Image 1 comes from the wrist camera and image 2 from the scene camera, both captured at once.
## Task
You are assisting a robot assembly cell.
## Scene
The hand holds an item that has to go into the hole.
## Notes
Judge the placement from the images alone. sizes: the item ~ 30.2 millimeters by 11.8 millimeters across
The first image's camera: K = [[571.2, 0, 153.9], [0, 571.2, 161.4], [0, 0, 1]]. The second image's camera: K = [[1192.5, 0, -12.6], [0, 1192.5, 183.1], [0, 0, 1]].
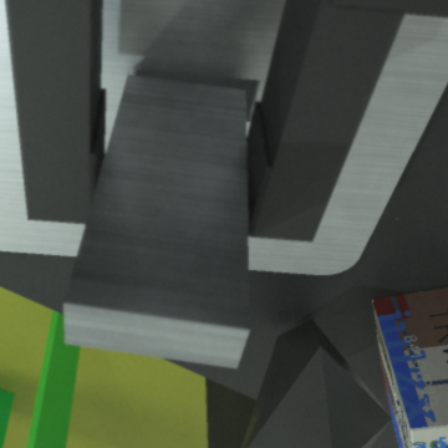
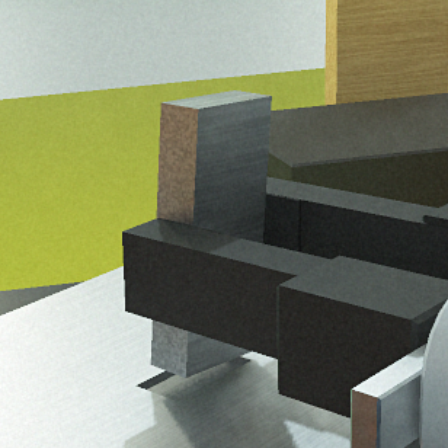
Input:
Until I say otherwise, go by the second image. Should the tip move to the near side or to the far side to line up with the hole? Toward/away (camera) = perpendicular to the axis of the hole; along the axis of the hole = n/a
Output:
Near side
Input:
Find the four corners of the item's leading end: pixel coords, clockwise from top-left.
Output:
[150, 364], [221, 337], [256, 349], [185, 378]
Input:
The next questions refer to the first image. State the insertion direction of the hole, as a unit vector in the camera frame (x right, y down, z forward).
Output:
[0.03, -0.67, 0.75]
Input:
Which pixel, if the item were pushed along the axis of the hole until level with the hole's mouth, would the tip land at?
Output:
[183, 93]
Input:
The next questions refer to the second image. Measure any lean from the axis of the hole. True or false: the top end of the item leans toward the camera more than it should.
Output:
False
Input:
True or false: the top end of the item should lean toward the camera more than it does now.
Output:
True
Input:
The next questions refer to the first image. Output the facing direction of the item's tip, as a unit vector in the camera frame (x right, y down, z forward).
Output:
[0.11, -0.64, 0.76]
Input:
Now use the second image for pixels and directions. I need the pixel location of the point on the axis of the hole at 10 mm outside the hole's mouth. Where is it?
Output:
[193, 338]
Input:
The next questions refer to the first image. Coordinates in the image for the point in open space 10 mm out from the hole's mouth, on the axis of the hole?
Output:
[196, 119]
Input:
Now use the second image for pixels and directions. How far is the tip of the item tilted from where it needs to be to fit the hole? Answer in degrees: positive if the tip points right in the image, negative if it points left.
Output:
-4°
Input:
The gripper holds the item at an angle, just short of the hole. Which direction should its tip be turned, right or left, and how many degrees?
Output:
Right, 4 degrees
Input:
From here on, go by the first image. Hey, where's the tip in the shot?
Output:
[183, 101]
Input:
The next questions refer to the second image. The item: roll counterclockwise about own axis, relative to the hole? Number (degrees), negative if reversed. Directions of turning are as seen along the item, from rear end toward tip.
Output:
0
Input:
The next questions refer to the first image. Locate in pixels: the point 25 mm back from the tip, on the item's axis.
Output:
[175, 163]
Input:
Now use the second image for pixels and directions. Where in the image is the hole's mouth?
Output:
[194, 372]
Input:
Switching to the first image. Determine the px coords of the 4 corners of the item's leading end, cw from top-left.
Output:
[127, 74], [245, 89], [237, 127], [125, 112]
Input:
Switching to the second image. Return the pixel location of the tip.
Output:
[204, 357]
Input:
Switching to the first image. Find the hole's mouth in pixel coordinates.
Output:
[195, 96]
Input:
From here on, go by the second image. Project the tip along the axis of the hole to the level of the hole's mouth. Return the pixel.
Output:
[204, 369]
